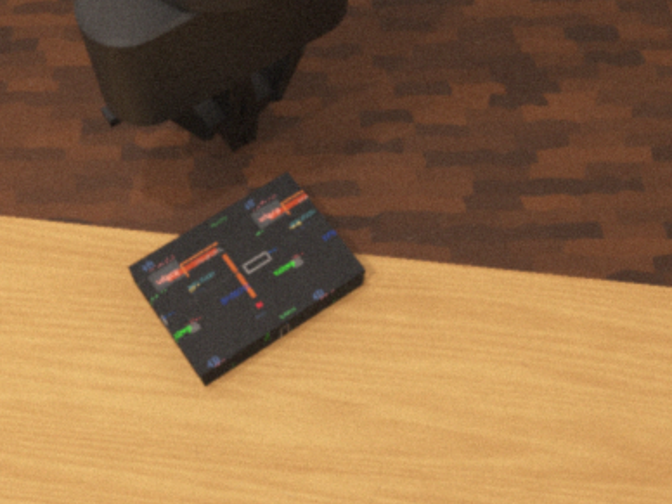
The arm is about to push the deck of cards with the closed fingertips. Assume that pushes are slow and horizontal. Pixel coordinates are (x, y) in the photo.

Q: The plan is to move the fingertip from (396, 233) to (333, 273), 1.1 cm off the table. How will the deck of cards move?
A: It slides, and turns clockwise by about 10° (seen from above).
